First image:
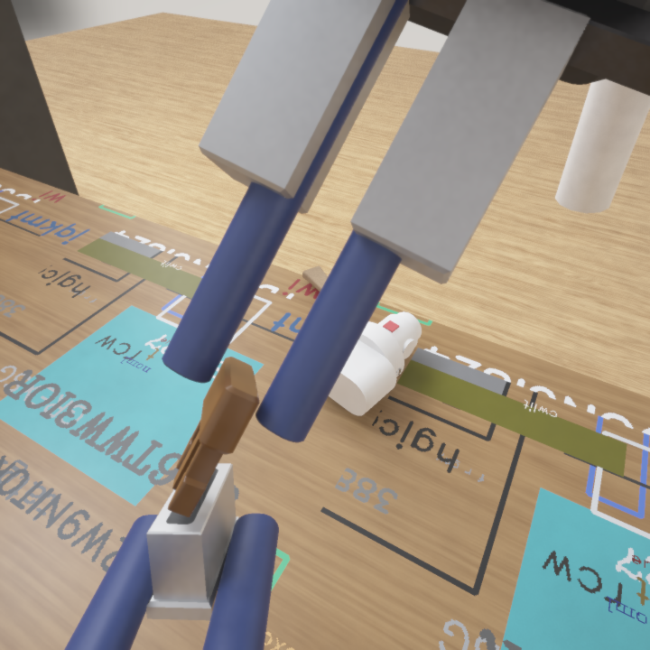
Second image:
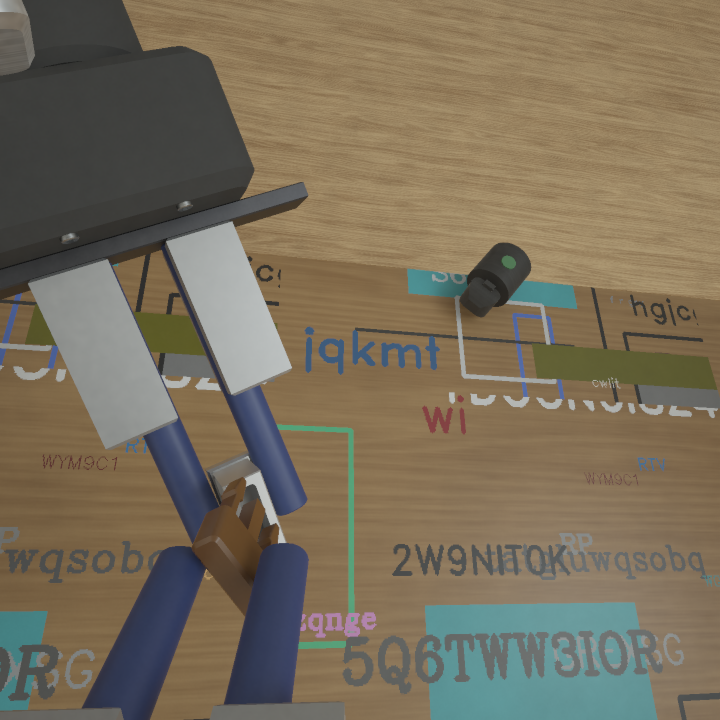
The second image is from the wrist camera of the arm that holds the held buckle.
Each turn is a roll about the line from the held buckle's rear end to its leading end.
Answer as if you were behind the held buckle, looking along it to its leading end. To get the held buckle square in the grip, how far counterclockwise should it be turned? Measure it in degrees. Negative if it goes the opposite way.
-27

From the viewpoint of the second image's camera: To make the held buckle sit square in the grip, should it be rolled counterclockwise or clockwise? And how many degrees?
Clockwise, 27°
